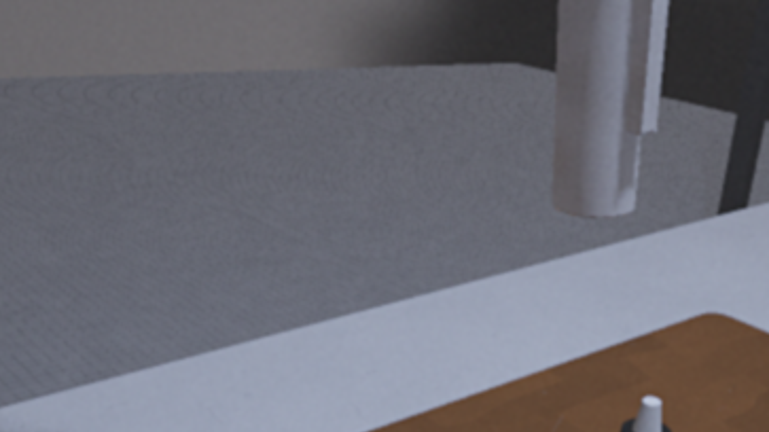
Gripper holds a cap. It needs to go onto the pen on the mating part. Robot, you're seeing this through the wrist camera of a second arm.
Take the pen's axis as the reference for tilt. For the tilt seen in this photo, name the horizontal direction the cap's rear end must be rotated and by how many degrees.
Right, 3°
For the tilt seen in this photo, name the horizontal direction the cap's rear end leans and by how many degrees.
Left, 3°
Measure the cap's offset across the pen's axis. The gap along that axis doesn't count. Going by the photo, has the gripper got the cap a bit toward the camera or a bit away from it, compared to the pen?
A bit away from the camera, 11.7 mm.
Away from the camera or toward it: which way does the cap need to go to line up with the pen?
toward
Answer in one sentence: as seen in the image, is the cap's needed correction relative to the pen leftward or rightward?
Its needed correction is rightward.
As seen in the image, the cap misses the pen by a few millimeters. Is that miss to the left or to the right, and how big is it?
To the left, 12.5 mm
